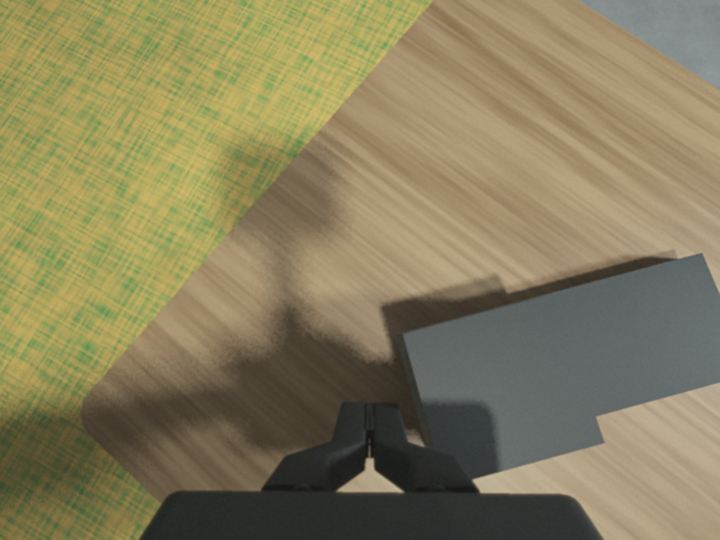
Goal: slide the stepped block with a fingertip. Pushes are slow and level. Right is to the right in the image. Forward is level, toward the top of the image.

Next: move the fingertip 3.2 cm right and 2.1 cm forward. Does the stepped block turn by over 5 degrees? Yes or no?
Yes

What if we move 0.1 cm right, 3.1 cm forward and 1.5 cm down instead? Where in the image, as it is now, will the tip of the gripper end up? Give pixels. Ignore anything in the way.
(370, 334)

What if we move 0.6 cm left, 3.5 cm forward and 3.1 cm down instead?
(356, 326)
